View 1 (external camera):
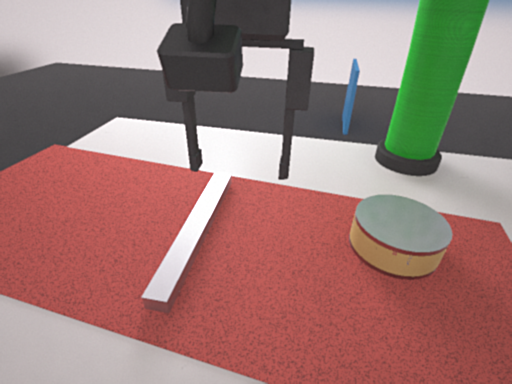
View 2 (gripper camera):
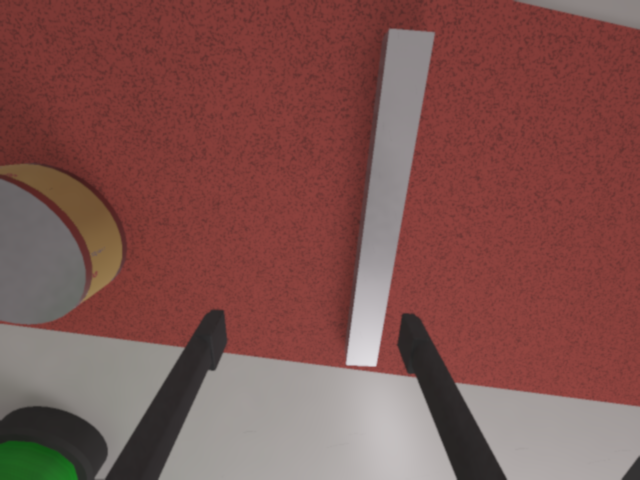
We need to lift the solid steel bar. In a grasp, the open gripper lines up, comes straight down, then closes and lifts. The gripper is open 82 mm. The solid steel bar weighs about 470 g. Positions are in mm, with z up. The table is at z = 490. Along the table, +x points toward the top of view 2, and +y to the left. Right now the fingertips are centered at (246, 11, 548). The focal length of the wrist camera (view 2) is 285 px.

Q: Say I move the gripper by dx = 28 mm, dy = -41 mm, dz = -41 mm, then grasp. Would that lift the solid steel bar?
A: No.
